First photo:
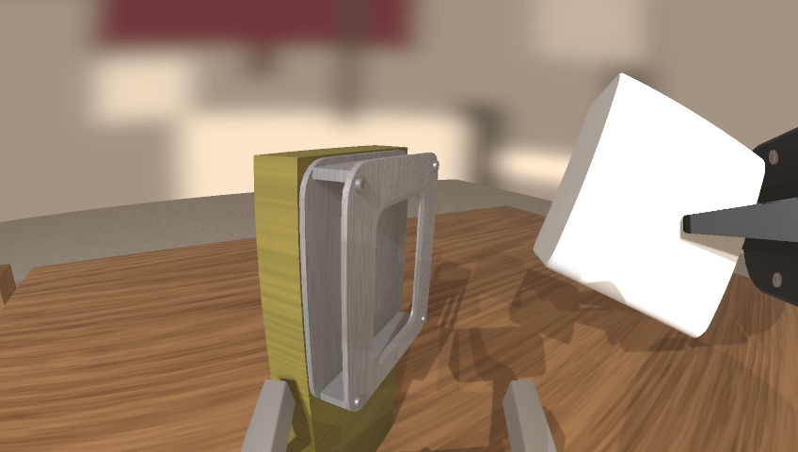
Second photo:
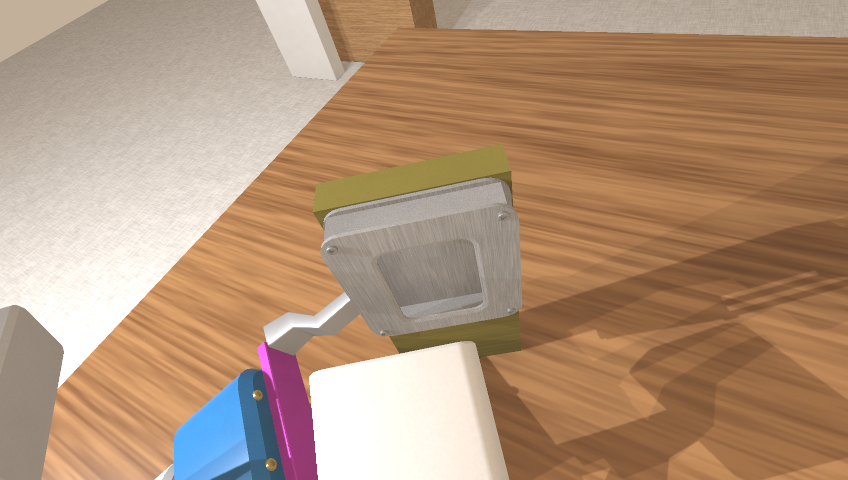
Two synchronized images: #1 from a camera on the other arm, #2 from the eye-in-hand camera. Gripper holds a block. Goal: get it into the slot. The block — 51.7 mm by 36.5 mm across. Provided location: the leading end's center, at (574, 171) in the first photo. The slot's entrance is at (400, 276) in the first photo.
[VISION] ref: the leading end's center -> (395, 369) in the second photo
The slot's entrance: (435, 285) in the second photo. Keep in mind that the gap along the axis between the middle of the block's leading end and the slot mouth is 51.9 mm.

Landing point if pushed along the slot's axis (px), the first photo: (397, 151)
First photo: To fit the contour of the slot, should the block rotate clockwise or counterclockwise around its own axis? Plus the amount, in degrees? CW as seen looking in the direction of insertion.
Counterclockwise, 12 degrees
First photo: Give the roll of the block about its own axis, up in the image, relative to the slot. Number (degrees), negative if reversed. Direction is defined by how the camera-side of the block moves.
12
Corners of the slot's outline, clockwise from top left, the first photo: (379, 212), (423, 193), (414, 318), (374, 367)
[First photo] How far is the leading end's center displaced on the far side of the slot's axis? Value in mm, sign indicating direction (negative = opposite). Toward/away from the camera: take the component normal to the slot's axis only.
-18.8
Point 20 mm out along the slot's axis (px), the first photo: (456, 287)
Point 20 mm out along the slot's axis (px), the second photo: (440, 328)
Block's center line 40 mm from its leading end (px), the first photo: (689, 231)
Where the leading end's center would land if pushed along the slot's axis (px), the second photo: (389, 223)
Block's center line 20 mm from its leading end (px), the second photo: (409, 452)
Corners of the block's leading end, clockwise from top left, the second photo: (308, 372), (474, 338), (449, 367), (341, 389)
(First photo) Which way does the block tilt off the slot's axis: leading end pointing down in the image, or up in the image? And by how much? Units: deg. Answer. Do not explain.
Up, 16 degrees
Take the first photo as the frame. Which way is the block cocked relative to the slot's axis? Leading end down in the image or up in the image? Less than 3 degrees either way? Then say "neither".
Up
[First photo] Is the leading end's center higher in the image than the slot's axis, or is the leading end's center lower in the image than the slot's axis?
Higher
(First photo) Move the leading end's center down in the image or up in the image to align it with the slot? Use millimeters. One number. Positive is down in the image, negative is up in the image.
39.7
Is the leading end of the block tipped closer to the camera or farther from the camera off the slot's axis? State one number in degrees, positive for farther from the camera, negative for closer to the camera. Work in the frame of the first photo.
-8
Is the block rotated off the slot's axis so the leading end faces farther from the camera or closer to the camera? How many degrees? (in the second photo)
Closer, 16 degrees
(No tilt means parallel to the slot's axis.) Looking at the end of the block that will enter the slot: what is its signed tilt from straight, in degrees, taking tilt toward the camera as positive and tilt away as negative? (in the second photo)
16°
